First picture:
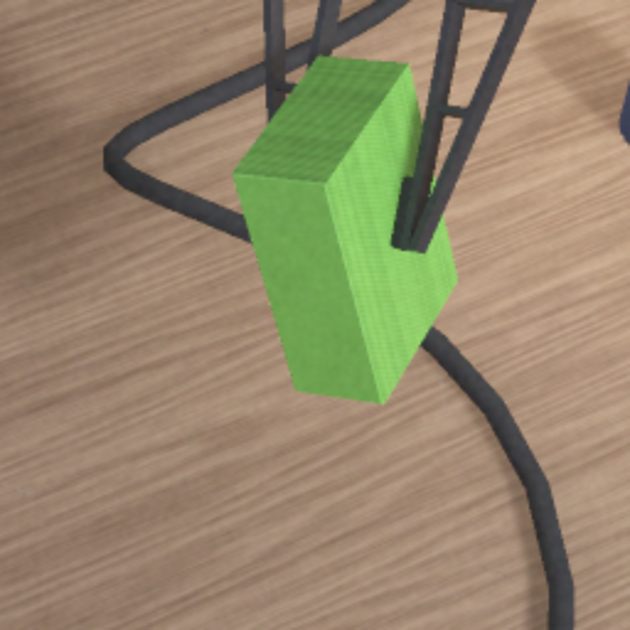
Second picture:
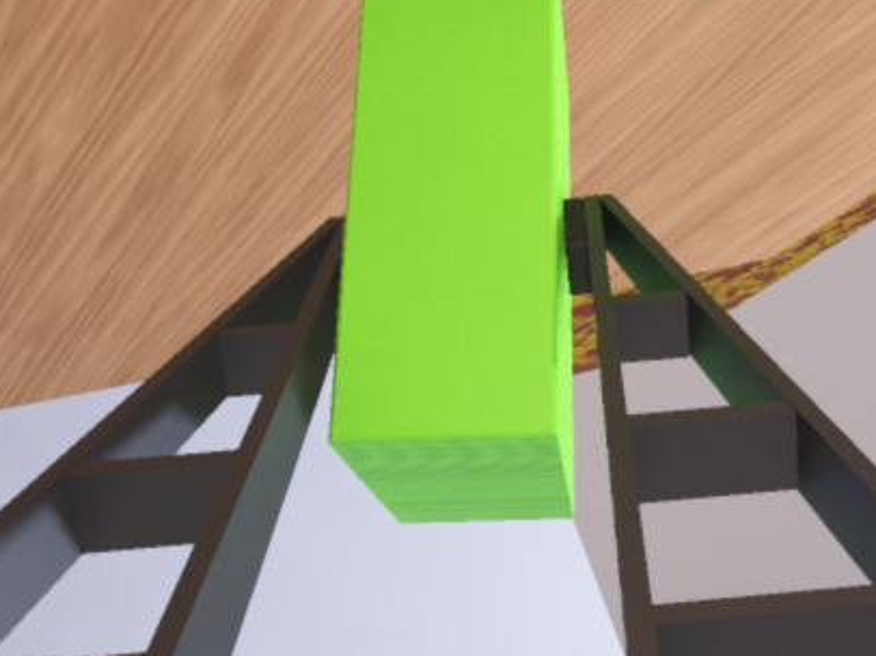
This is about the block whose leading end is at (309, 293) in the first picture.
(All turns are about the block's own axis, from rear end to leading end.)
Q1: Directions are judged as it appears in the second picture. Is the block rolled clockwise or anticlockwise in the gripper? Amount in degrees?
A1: 3° clockwise

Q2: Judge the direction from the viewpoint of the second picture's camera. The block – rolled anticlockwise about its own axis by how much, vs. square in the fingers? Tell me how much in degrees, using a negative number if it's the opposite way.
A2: -3

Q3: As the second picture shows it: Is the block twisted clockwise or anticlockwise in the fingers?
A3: Clockwise

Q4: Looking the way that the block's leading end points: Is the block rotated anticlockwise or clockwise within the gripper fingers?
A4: Clockwise

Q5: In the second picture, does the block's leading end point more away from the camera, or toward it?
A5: Away
